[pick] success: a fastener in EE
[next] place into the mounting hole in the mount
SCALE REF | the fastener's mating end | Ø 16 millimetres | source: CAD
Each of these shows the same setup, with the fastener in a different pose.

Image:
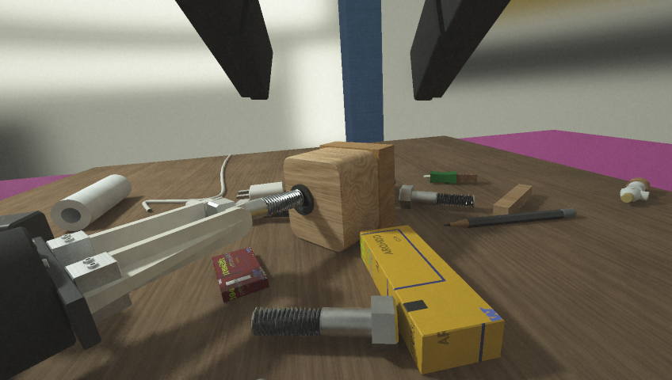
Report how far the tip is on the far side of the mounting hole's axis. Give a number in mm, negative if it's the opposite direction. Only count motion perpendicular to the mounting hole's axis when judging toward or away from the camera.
-1.0
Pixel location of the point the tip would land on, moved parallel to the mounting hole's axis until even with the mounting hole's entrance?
[299, 197]

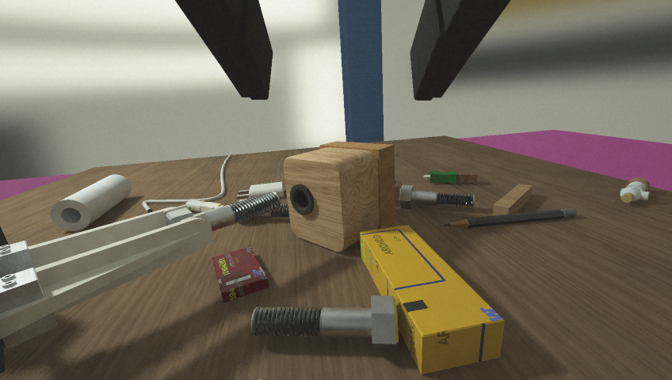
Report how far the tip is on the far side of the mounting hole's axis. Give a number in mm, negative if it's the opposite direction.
-4.2
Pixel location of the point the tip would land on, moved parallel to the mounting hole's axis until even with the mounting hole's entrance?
[300, 191]

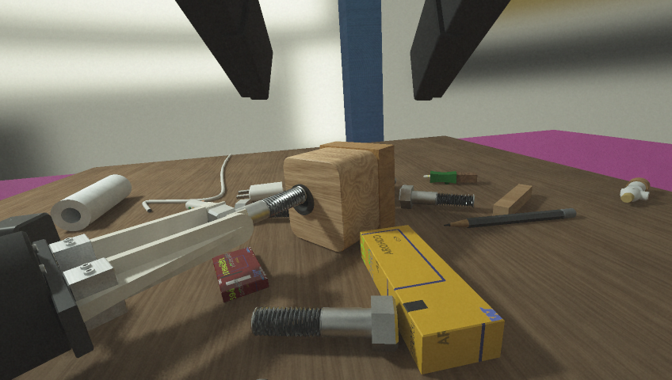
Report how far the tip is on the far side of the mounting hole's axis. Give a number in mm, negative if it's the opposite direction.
-6.9
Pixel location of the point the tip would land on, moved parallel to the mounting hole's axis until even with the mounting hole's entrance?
[302, 193]

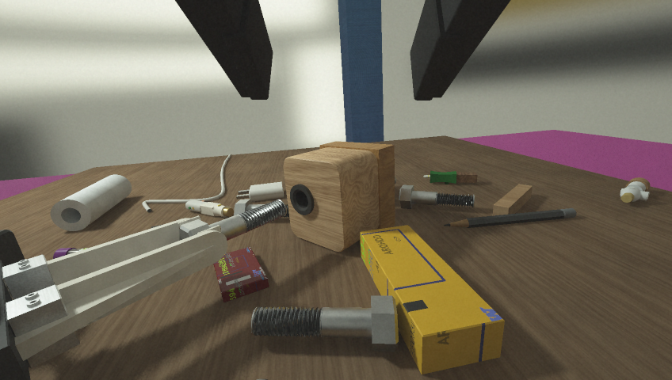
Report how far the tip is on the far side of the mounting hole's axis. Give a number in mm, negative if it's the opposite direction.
0.0
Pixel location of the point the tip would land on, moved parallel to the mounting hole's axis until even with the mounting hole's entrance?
[300, 200]

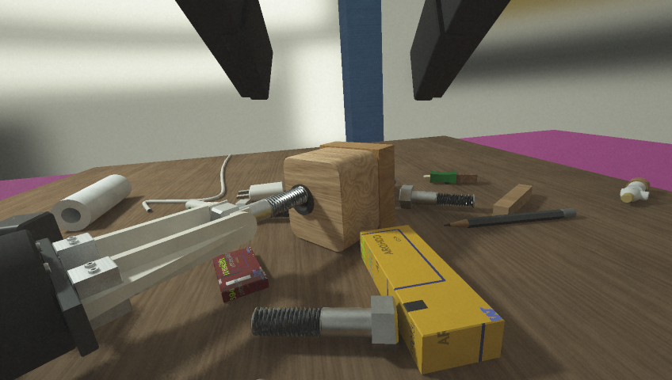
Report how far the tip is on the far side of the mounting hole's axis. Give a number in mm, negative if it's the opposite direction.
-6.6
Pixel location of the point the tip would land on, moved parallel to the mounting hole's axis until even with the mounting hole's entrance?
[302, 194]

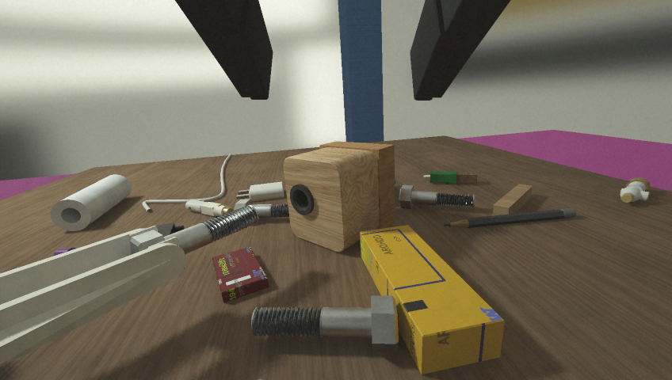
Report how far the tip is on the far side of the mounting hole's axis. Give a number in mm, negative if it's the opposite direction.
-4.2
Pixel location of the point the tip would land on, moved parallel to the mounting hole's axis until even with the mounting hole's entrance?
[301, 195]

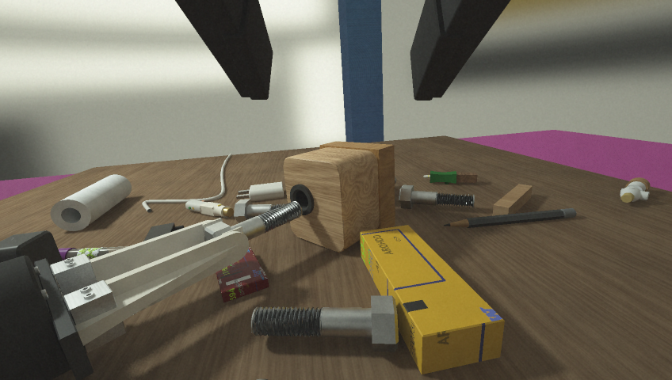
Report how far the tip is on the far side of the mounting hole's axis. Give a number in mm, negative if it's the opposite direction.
2.9
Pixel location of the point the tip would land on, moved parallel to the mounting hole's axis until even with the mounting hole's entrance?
[301, 207]

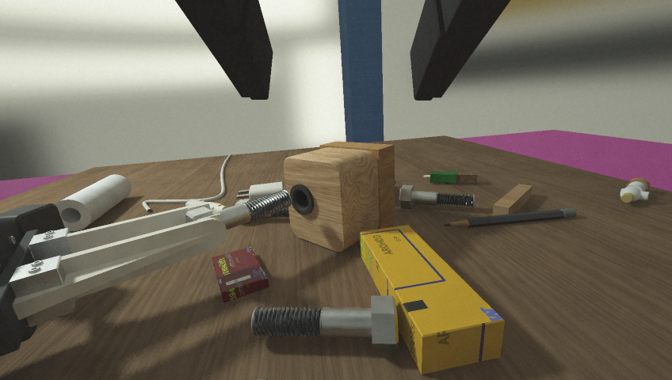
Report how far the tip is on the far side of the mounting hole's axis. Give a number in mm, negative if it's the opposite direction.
-2.4
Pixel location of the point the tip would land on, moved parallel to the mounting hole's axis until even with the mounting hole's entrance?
[299, 193]
